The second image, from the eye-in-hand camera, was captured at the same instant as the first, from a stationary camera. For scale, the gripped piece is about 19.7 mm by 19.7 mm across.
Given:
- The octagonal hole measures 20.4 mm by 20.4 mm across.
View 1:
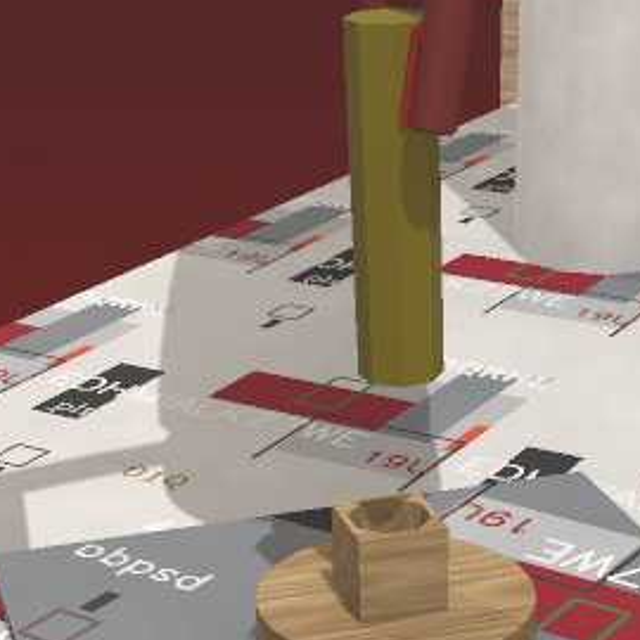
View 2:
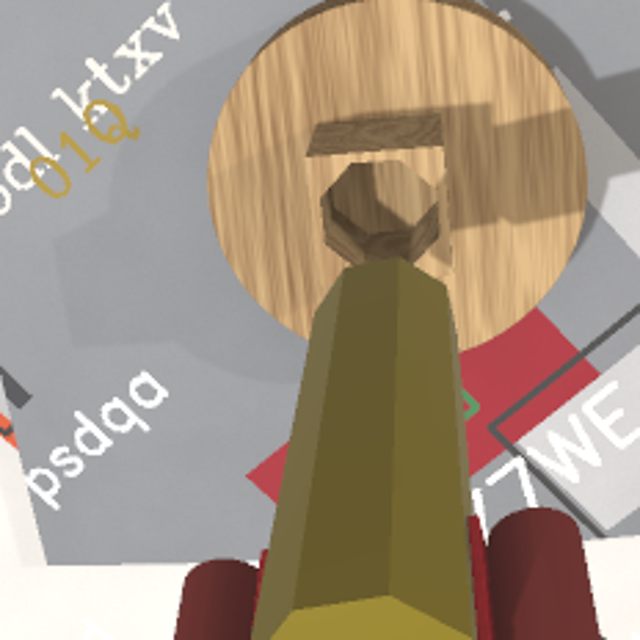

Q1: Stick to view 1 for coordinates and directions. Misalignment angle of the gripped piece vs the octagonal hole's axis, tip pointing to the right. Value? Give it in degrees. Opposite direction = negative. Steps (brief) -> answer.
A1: Tip at [401, 372]
50 mm back along its center line: [394, 169]
If it were straight, that would be at [400, 169]
The difference has a component of 5.3 px to the left
At about 4.26 px/mm, that's 5.3 / 4.26 = 1.2 mm
Its rear end leans asin(1.2 / 50) = 1° that way, so its tip points to the right
So: 1
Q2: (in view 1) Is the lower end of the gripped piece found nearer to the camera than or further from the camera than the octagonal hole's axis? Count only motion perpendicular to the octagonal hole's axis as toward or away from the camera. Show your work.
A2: View 1: tip at [401, 372], octagonal hole at [389, 515]
View 2: tip at [386, 323], octagonal hole at [380, 217]
Let g be the gap along the axis, d the offset away from view 1's camera, and s the offset to the right in view 1
s ≈ 3.3 mm
In view 1 it looks 35.4 mm out along the axis: 0.91 g + 0.42 d = 35.4
In view 2 it looks 2.6 mm across the axis (right is positive): 0.99 d - 0.12 s = 2.6
Solving: g = 37.5 mm, d = 3.0 mm
So: further
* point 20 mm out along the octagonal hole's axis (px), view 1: [388, 443]
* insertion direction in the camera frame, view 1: [0.00, 0.87, 0.50]
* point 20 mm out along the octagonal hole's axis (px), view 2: [375, 257]
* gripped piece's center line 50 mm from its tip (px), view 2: [377, 495]
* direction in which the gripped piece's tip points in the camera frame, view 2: [0.02, -0.28, 0.96]
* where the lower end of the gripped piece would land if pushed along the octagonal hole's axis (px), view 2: [393, 238]
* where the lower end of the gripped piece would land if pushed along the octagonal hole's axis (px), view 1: [402, 510]
